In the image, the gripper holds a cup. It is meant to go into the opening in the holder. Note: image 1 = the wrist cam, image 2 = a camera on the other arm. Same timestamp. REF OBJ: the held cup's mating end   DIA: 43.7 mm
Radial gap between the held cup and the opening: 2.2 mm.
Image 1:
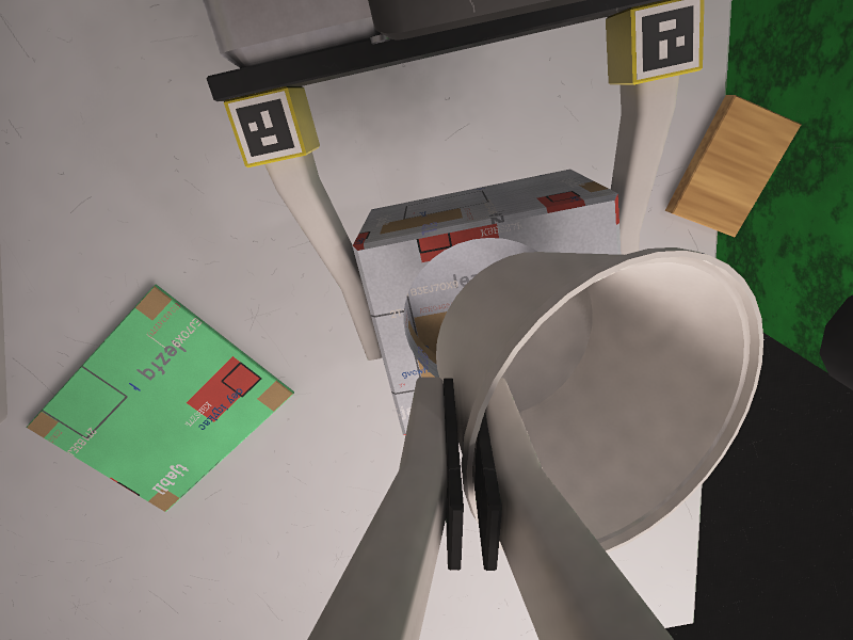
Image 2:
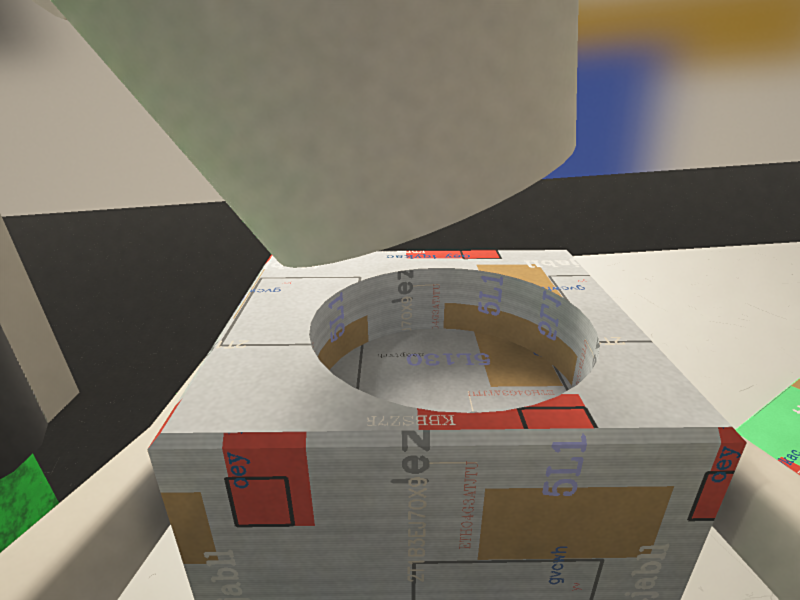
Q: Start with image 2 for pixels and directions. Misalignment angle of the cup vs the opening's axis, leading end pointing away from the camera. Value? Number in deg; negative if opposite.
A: -2.4

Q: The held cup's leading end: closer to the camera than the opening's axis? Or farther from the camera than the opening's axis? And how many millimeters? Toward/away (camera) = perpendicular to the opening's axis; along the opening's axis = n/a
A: 4.1 mm closer

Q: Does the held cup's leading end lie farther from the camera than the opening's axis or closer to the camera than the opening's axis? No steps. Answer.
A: Closer

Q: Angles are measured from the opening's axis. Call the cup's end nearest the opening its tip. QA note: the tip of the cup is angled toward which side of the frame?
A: Right

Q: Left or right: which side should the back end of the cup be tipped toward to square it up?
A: Right
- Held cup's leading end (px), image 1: (518, 339)
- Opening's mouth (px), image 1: (486, 319)
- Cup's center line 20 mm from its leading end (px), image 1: (568, 377)
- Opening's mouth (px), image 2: (450, 321)
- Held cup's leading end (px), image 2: (418, 197)
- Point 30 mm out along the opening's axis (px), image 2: (460, 138)
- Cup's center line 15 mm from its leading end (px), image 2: (378, 91)
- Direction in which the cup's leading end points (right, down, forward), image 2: [0.37, 0.86, 0.35]
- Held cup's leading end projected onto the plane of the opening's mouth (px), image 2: (416, 331)
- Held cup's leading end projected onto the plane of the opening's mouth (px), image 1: (506, 304)
